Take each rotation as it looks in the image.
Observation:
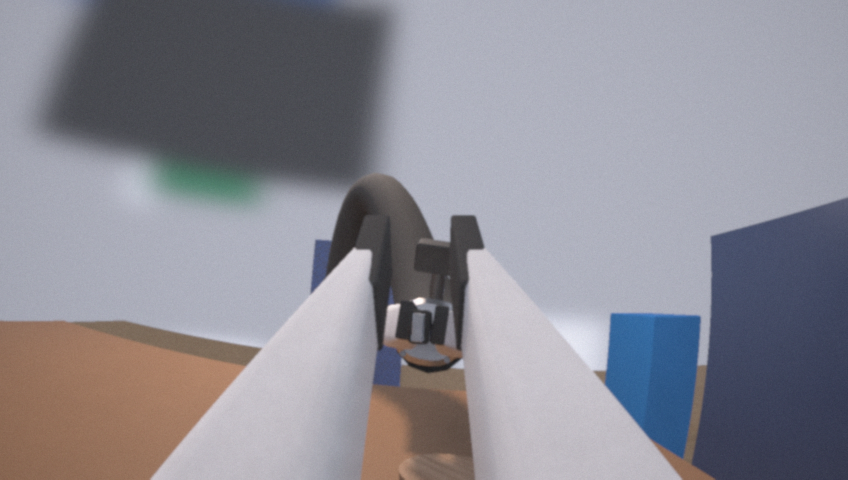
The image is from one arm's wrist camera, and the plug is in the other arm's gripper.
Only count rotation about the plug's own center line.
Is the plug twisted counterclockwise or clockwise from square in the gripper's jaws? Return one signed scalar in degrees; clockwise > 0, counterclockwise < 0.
-5
